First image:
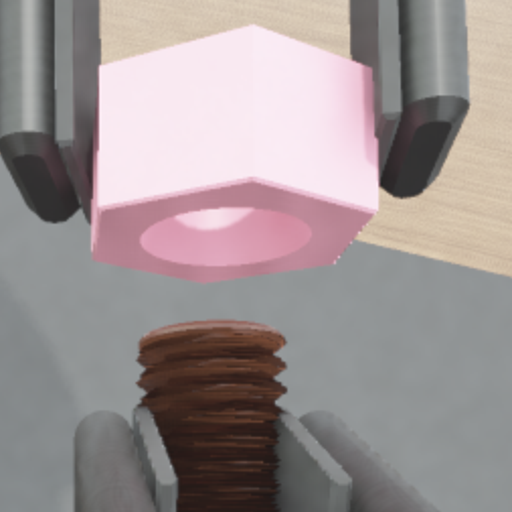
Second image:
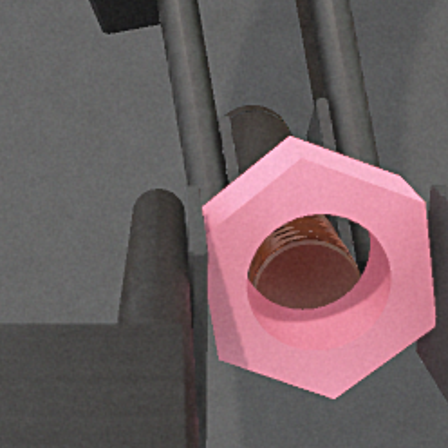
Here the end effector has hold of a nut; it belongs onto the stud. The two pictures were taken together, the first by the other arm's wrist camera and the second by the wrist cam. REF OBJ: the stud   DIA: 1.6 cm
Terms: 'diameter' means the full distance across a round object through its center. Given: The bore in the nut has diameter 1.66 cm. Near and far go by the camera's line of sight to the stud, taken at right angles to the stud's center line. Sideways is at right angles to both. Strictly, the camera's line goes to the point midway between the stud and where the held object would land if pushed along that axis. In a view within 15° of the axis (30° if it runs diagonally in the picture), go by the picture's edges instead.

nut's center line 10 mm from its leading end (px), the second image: (314, 273)
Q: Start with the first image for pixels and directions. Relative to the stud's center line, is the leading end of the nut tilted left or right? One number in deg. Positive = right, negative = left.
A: -1
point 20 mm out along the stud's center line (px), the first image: (208, 155)
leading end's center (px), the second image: (305, 249)
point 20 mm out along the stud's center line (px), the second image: (329, 350)
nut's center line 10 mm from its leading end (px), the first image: (224, 140)
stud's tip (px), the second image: (307, 294)
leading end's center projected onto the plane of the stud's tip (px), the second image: (298, 232)
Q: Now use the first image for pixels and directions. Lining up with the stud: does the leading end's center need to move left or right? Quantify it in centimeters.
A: left, 0.16 cm
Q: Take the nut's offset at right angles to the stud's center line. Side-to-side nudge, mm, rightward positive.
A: -1.6 mm
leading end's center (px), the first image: (224, 239)
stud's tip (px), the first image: (210, 338)
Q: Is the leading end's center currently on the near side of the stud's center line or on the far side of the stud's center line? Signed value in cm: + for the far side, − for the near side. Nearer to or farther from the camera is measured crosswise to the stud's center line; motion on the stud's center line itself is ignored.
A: -0.89
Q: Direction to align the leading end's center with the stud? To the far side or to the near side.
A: far side
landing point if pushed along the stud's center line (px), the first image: (225, 315)
